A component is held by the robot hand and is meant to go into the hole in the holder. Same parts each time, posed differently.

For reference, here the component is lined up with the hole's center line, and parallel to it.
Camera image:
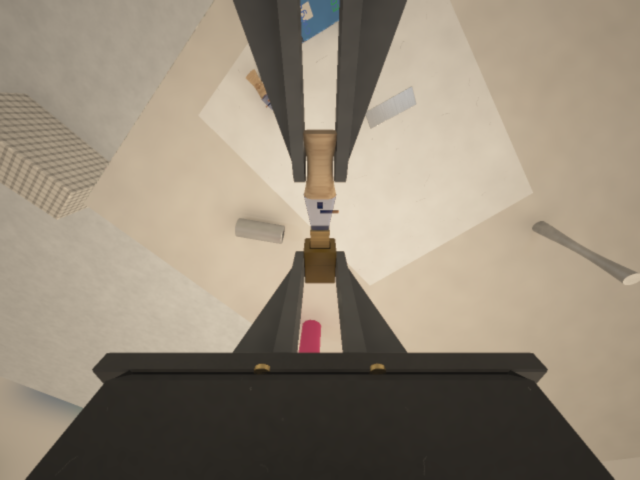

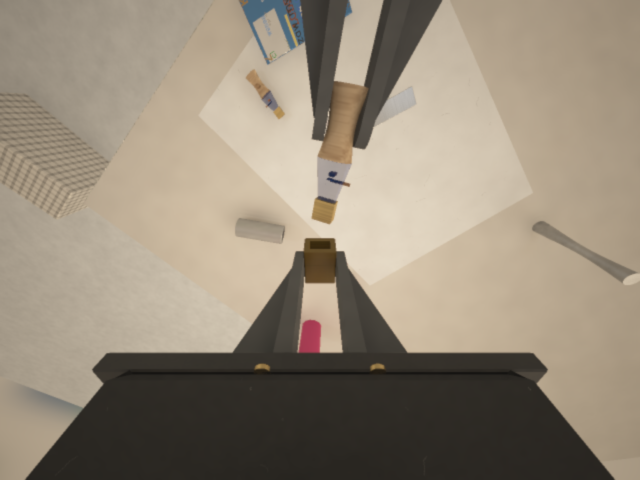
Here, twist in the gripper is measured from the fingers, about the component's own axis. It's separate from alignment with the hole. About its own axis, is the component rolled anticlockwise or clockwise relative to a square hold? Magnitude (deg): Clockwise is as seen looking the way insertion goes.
20 degrees clockwise
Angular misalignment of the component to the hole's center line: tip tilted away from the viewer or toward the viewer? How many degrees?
4 degrees toward
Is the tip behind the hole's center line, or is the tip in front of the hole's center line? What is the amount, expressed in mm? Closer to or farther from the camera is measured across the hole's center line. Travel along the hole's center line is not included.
1 mm in front
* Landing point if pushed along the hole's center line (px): (322, 245)
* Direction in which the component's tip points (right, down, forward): [-0.18, 0.85, 0.50]
